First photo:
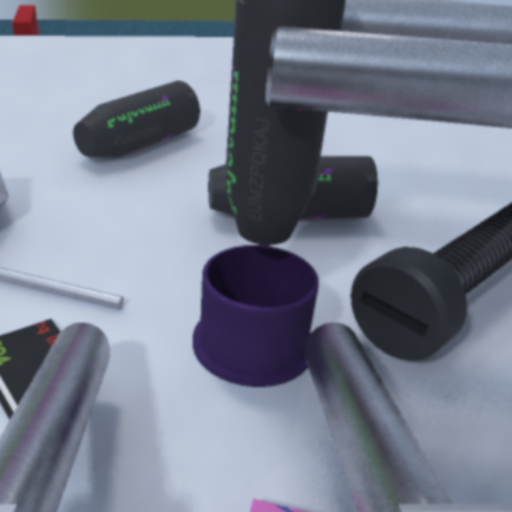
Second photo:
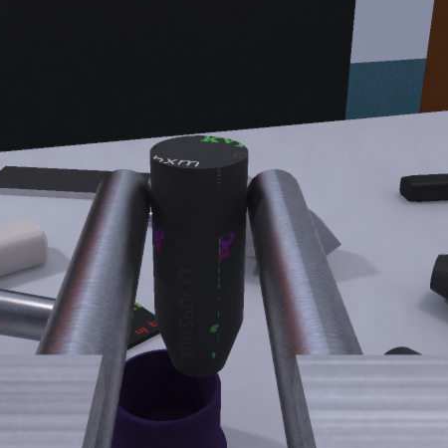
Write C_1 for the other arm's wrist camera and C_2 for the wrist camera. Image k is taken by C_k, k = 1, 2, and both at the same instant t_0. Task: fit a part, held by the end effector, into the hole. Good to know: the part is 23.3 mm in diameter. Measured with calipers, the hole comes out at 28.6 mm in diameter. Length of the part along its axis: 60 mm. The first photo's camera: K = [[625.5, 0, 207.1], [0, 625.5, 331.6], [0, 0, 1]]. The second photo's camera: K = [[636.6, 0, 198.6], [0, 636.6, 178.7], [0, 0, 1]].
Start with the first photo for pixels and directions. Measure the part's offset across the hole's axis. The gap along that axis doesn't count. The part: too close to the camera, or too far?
Too far
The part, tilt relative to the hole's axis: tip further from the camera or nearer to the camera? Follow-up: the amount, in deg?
0.0°
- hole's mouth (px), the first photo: (260, 274)
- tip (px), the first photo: (264, 231)
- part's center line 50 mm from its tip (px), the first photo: (287, 31)
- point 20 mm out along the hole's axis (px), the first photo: (268, 206)
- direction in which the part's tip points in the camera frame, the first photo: [-0.04, 0.77, 0.63]
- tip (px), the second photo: (199, 359)
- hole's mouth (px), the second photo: (164, 383)
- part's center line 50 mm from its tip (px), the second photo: (199, 190)
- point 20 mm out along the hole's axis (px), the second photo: (163, 322)
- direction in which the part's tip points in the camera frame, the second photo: [0.00, 0.93, 0.38]
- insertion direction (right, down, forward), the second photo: [0.00, 0.93, 0.38]
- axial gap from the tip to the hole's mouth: 7.7 mm
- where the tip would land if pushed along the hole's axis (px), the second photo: (199, 382)
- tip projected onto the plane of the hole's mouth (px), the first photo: (261, 255)
